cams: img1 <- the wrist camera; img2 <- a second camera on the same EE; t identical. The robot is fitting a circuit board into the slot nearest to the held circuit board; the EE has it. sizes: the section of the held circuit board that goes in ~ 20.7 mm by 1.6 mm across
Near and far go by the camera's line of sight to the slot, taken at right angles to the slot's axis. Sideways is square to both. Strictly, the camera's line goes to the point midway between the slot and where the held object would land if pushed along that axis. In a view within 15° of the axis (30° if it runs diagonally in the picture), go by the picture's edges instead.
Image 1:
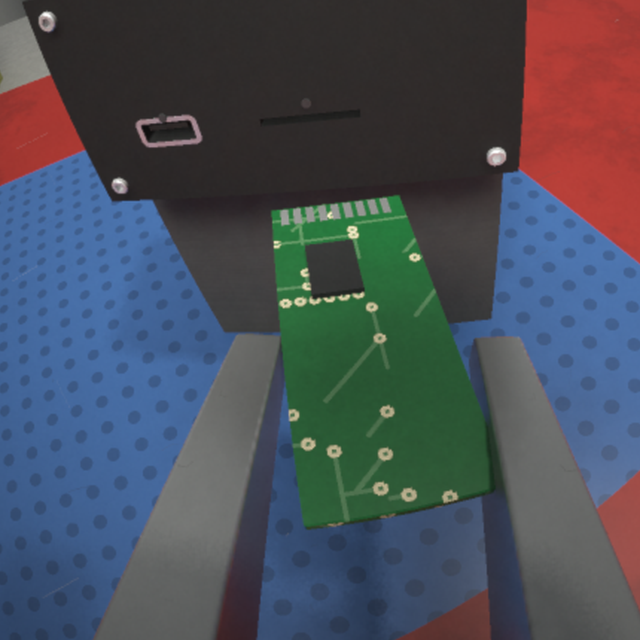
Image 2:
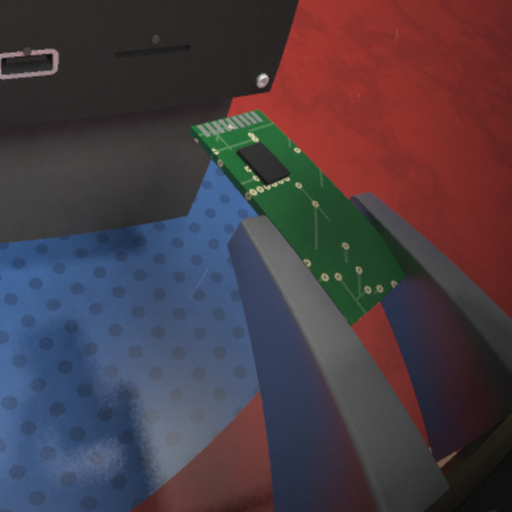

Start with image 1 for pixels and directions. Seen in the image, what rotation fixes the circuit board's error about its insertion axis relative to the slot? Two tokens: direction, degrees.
anticlockwise 7
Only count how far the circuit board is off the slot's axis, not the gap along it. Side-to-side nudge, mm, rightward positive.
-7 mm
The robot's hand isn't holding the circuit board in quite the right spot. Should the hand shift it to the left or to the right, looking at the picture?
It should shift it to the left.
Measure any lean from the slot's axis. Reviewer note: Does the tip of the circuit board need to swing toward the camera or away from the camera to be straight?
The tip needs to swing 6° toward the camera.
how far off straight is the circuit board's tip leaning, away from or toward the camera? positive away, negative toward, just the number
+6°
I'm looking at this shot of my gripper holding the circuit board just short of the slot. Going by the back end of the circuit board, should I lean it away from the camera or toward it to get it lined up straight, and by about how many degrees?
Away from the camera, 6°
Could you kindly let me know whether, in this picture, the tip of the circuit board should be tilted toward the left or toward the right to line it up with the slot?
The tip should be tilted toward the right.
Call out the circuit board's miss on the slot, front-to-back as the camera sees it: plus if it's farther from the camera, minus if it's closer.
-2 mm
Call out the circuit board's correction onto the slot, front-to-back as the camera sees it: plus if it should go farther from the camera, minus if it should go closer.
+2 mm
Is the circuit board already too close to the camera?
Yes
